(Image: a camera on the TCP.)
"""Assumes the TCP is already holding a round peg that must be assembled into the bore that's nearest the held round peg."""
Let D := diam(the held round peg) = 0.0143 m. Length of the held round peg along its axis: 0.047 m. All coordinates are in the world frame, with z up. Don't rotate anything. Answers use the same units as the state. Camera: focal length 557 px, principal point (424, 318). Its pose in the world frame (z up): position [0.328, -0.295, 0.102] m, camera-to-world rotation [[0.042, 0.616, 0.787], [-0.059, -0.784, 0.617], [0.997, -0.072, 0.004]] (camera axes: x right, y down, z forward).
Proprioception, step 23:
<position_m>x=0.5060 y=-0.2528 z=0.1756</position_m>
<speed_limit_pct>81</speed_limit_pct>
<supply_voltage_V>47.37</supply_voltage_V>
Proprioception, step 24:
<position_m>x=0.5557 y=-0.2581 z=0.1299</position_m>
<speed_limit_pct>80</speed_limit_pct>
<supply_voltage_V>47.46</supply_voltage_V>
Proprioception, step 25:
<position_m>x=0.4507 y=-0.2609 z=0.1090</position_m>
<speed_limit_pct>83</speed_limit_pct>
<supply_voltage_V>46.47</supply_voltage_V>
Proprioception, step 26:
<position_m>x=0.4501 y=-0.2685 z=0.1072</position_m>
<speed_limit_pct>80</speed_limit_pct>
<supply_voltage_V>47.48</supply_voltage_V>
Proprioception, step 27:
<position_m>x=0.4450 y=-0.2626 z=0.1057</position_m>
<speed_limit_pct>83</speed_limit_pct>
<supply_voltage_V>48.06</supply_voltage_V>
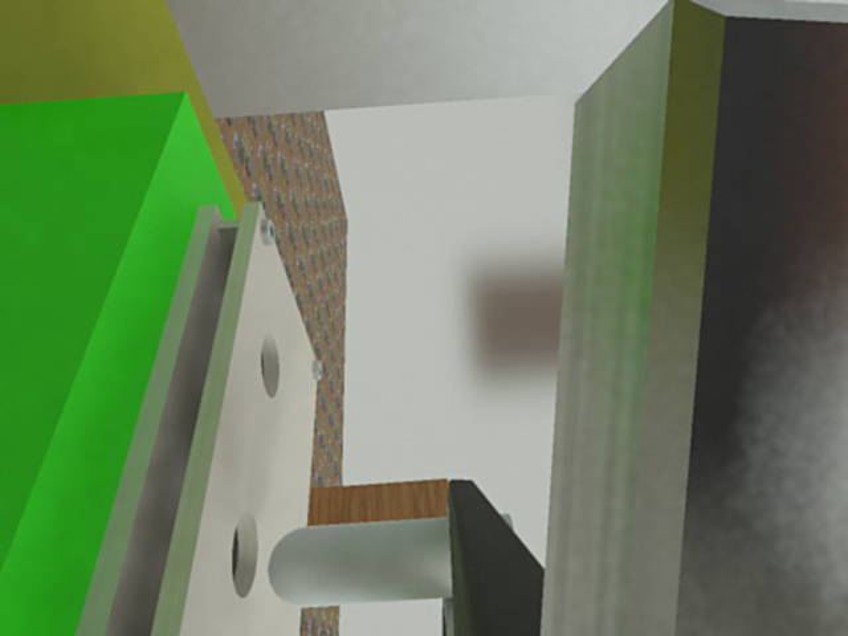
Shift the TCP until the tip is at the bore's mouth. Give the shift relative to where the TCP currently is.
x=0.0016 y=0.0037 z=-0.0056
